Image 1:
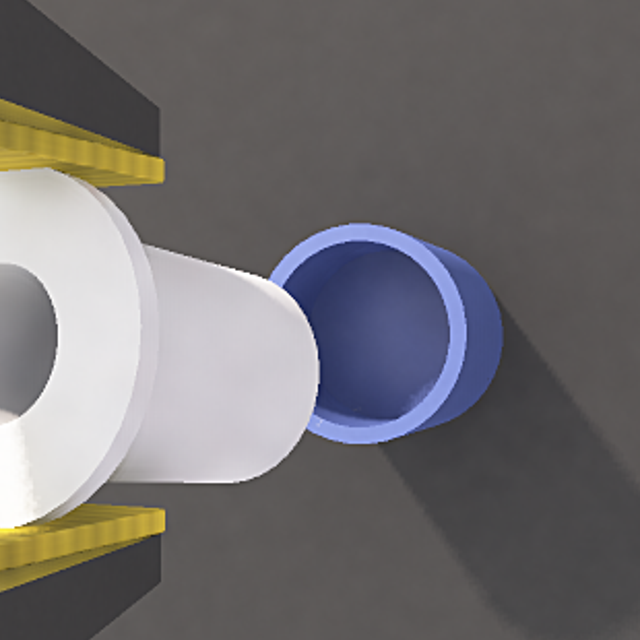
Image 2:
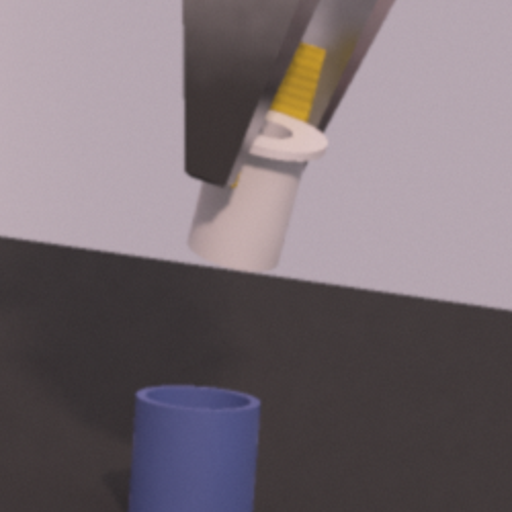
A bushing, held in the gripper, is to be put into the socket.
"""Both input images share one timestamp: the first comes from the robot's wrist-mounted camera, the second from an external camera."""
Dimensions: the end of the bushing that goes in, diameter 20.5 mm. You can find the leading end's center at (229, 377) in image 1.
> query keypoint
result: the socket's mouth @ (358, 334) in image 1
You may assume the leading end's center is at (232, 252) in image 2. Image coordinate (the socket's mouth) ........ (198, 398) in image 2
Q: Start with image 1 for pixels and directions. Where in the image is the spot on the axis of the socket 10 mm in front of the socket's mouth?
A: (334, 333)
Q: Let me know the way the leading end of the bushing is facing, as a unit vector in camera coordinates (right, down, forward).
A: [0.43, 0.09, 0.90]
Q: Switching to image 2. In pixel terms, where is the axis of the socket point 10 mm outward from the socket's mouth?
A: (201, 353)
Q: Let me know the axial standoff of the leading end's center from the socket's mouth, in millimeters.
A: 32
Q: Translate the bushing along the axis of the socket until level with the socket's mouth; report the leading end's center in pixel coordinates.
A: (222, 397)
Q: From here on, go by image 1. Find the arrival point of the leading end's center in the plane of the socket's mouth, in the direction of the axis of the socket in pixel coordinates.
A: (330, 370)
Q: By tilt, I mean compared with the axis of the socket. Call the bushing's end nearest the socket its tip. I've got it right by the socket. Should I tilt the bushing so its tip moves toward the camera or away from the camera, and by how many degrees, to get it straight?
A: Tip away from the camera, 14°
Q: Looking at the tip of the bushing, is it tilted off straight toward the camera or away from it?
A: Toward
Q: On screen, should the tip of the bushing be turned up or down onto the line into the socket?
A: up
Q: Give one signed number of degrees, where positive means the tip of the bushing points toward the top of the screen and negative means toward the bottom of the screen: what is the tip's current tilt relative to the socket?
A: -6
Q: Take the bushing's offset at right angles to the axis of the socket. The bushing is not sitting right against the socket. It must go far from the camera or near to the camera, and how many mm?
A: Near to the camera, by 4 mm.
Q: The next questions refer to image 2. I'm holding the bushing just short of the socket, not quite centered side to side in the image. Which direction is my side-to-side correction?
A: Leftward.
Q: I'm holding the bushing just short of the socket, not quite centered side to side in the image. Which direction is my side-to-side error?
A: Rightward.
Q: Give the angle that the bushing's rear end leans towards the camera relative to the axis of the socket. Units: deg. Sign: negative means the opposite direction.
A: +12
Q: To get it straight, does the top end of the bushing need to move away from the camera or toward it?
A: Away
